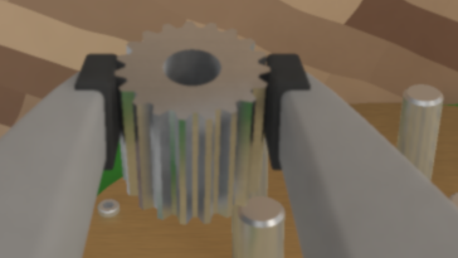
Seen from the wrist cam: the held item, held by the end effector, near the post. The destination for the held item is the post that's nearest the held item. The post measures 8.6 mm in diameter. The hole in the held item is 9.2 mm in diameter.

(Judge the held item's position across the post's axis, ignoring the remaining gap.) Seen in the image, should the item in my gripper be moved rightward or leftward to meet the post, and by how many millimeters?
Rightward, 12 mm
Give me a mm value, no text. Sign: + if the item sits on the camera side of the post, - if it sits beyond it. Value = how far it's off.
-1
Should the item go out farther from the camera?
No
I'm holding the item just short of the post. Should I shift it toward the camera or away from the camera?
I should shift it toward the camera.
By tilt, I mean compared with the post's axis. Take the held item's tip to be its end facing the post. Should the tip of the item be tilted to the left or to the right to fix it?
The tip should be tilted to the right.
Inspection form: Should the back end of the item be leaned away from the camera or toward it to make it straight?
The back end should be leaned 10° away from the camera.
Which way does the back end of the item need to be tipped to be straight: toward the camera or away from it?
The back end needs to be tipped away from the camera.
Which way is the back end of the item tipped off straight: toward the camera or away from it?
The back end is tipped toward the camera.
